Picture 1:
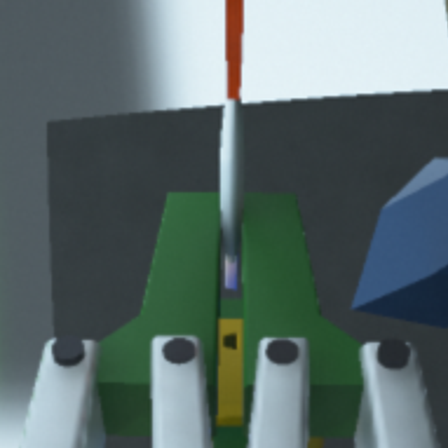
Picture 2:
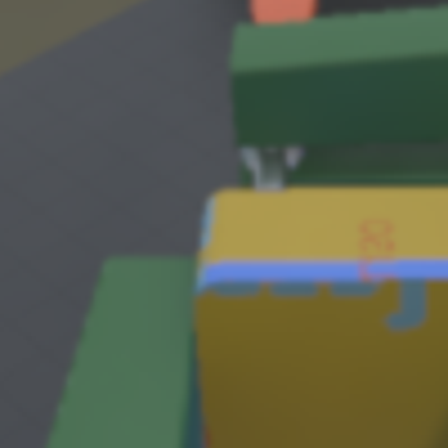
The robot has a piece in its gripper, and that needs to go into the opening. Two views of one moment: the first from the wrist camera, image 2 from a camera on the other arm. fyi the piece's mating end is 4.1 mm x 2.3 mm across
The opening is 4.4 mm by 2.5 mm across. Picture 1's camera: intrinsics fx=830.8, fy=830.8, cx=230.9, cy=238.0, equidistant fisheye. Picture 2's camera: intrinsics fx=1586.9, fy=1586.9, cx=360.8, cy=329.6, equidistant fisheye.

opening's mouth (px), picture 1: (230, 340)
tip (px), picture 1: (231, 282)
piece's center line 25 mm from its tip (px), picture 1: (232, 166)
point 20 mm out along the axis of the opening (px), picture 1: (231, 258)
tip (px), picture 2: (269, 196)
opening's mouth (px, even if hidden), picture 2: (291, 263)
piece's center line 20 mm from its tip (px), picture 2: (276, 103)
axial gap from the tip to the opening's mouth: 12.4 mm
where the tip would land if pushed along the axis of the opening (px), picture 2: (265, 265)
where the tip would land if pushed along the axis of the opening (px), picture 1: (230, 331)
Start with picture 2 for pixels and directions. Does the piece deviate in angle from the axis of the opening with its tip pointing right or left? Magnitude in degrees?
0°
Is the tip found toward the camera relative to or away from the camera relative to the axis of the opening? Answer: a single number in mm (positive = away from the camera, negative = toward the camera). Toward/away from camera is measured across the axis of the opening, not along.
+0.3
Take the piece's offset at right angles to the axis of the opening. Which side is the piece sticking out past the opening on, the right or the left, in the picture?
left
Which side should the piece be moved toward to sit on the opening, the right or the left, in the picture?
right
